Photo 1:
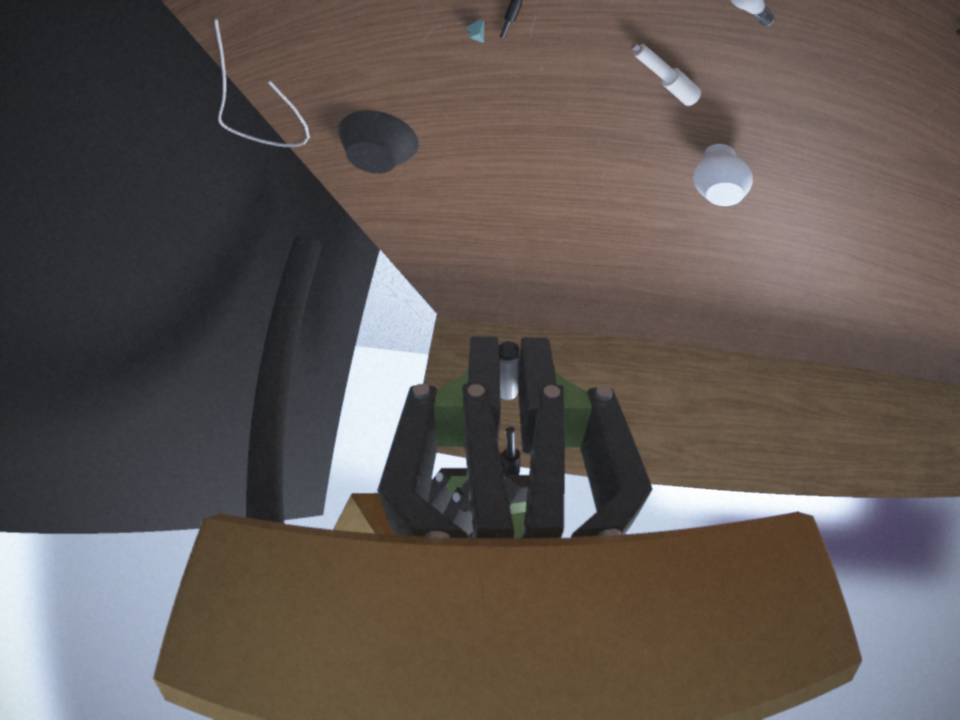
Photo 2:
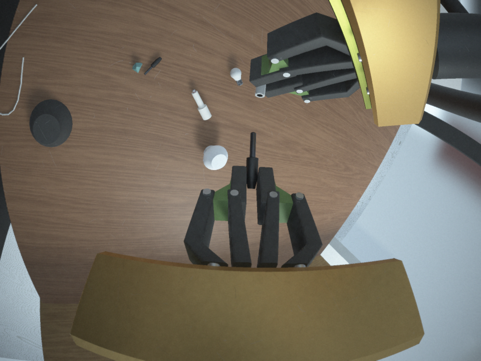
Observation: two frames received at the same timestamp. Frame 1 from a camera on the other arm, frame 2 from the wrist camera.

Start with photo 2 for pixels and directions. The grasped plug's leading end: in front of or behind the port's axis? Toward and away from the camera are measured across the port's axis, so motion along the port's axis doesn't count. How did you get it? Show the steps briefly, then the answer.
Photo 2: tip at (253, 132), port at (259, 95)
Photo 1: tip at (510, 429), port at (507, 392)
Let g be the gap along the axis, d the offset away from photo 2's camera, and s the offset to the right in photo 2
s ≈ -1.1 mm
In photo 2 it looks 25.9 mm out along the axis: 0.9 g + 0.44 d = 25.9
In photo 1 it looks 15.0 mm out along the axis: 0.63 g - 0.49 d + 0.61 s = 15.0
Solving: g = 27.3 mm, d = 3.1 mm
So: Behind
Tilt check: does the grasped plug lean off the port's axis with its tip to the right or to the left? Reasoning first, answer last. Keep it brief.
Tip at (253, 132)
30 mm back along its center line: (251, 176)
If it were straight, that would be at (247, 175)
The difference has a component of 4.3 px to the right
At about 1.5 px/mm, that's 4.3 / 1.5 = 2.9 mm
Its tail end leans asin(2.9 / 30) = 6° that way, so its tip points to the left
So: Left
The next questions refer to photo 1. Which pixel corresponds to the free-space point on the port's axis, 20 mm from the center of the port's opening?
(506, 424)
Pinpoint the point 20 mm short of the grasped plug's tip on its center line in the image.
(511, 456)
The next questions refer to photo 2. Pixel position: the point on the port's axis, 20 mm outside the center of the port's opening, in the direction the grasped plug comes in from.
(256, 121)
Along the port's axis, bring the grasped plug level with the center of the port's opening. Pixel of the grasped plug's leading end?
(258, 97)
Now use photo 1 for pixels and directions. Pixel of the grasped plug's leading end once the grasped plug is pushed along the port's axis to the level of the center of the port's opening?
(512, 386)
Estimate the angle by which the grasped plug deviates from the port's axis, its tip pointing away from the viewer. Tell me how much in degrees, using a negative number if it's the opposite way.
5
